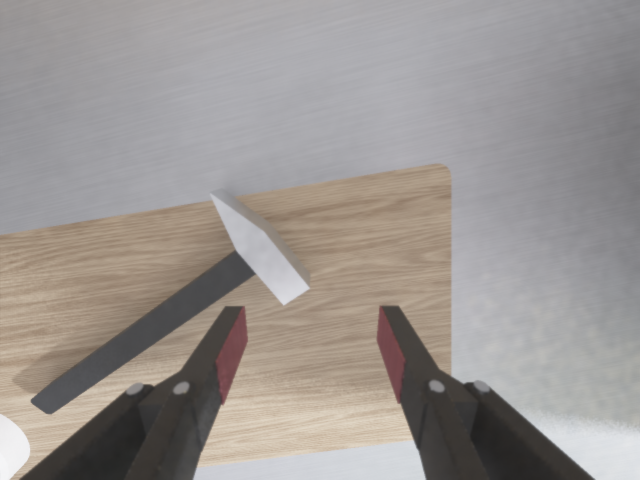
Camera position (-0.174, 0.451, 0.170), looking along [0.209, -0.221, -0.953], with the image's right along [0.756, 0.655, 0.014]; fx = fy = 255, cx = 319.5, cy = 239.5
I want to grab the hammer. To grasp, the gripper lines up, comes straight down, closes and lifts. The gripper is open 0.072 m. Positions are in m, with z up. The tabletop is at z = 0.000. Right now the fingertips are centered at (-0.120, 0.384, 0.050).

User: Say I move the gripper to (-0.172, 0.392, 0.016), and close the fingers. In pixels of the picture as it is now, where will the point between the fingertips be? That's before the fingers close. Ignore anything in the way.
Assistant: (258, 236)

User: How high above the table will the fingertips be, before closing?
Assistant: 0.016 m

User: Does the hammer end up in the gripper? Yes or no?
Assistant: Yes

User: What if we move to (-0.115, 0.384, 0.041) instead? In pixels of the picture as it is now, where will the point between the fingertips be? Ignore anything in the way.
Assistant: (317, 318)

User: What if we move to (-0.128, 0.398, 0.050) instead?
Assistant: (317, 298)

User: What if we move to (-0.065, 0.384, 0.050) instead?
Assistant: (382, 374)
